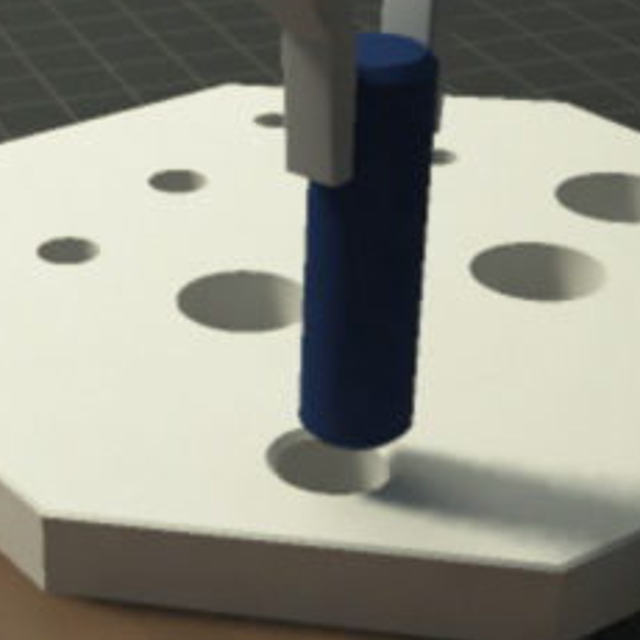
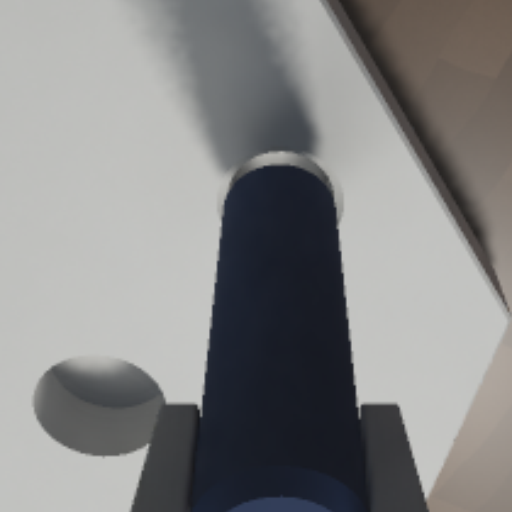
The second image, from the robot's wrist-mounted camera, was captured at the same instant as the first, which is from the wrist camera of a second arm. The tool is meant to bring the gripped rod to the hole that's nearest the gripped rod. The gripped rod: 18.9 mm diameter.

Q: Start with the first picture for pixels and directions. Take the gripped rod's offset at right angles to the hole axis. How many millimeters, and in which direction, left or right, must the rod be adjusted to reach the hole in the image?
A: 3.4 mm, left
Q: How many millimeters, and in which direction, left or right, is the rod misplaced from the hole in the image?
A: 3.4 mm, right
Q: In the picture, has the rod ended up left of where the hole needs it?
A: No
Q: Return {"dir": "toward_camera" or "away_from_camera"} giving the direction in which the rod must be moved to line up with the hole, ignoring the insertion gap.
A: {"dir": "away_from_camera"}
